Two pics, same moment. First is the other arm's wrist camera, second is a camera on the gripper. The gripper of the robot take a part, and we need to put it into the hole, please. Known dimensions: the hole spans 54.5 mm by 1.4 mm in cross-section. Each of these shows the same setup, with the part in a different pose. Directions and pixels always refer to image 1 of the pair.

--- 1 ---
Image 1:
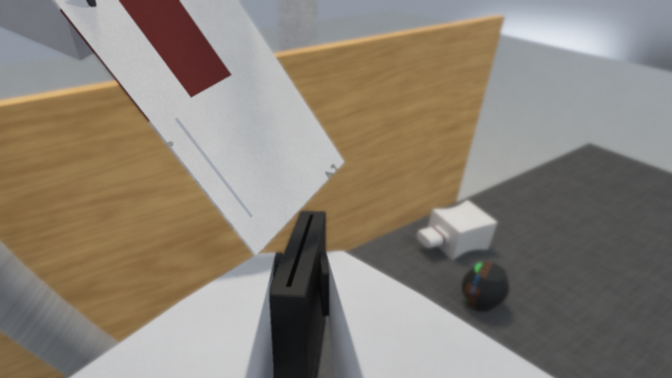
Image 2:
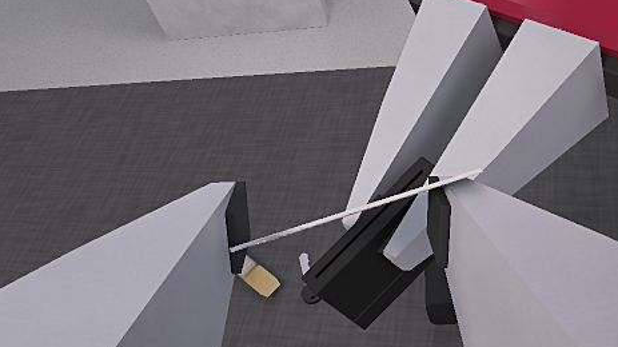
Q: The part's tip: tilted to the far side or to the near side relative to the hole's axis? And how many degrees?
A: 6° to the near side

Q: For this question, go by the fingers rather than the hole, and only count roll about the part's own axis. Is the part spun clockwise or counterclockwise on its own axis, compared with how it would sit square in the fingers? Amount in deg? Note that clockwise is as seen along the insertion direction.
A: 16° counterclockwise

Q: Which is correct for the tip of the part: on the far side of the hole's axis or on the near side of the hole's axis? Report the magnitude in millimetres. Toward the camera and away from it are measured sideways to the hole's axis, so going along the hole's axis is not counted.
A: 3 mm to the far side

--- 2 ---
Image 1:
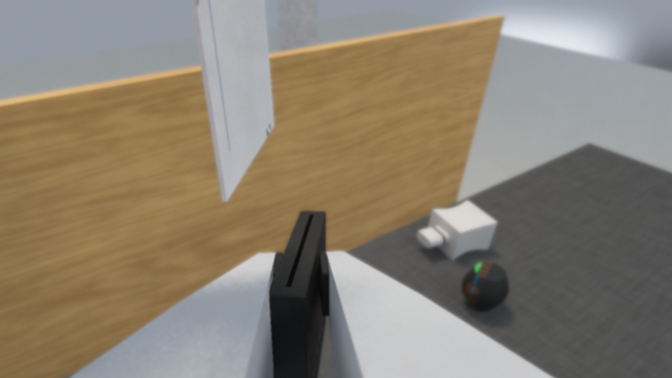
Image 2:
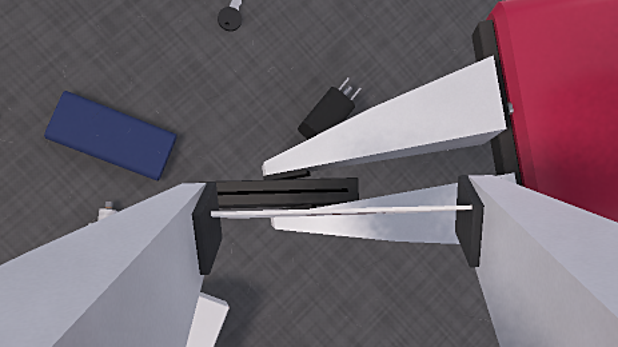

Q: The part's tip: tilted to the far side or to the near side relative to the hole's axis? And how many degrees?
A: 7° to the far side

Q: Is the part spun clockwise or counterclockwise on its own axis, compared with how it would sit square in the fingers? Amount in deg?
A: 0°

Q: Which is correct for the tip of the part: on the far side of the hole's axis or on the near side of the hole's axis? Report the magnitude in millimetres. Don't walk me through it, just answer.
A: 12 mm to the near side

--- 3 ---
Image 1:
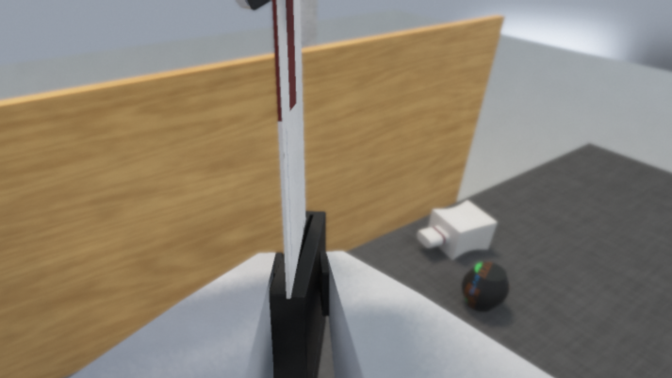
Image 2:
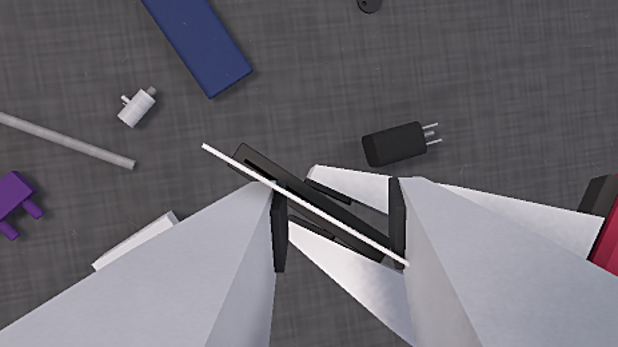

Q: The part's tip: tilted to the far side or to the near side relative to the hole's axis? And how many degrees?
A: 0°

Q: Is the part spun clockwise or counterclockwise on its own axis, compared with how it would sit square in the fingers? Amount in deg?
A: 32° clockwise

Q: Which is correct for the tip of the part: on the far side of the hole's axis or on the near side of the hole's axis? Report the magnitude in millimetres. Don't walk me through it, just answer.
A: 6 mm to the near side

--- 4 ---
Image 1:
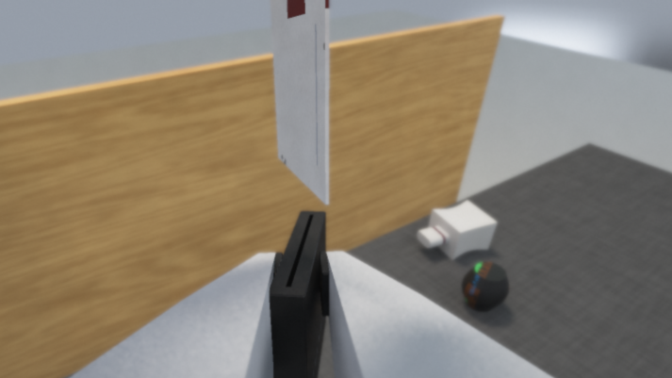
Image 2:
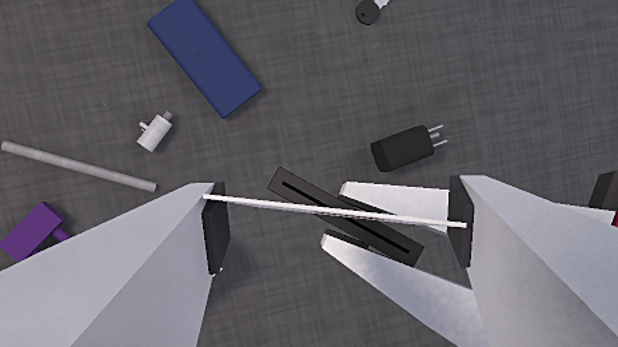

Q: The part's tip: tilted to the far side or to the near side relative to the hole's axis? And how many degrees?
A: 0°

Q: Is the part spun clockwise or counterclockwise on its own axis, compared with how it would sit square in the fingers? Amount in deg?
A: 8° clockwise

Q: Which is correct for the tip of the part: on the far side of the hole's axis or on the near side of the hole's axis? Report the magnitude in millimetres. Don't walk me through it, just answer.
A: 4 mm to the far side

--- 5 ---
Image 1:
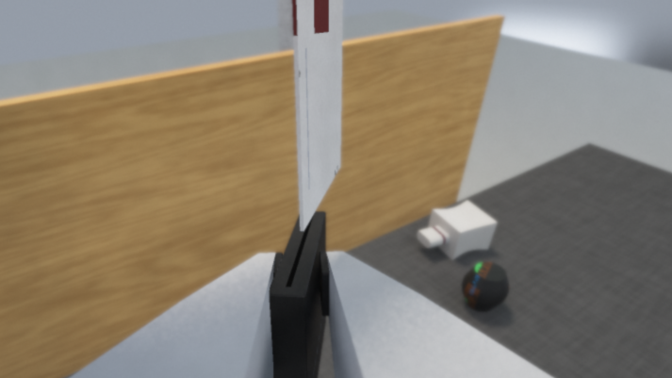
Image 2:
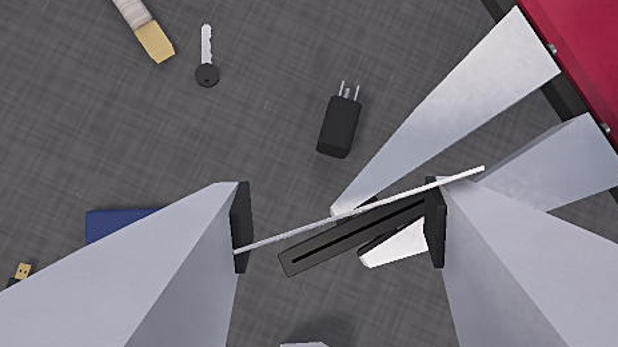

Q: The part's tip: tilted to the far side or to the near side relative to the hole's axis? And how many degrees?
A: 2° to the far side

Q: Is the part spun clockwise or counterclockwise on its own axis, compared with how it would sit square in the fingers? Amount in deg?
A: 17° counterclockwise

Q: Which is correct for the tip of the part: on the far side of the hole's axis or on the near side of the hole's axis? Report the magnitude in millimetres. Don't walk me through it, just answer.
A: 1 mm to the near side

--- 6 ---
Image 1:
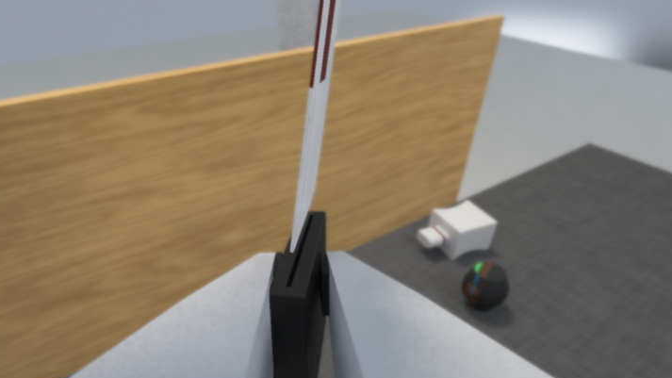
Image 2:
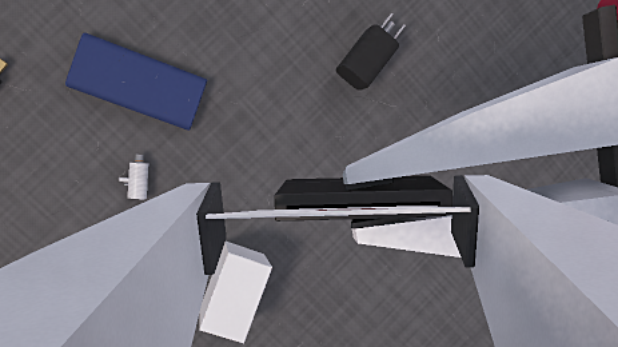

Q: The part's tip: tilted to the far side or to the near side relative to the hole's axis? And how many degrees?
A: 1° to the far side

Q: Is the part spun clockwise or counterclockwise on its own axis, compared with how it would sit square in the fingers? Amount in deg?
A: 0°

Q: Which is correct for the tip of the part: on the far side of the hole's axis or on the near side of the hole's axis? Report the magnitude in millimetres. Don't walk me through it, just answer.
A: 9 mm to the far side
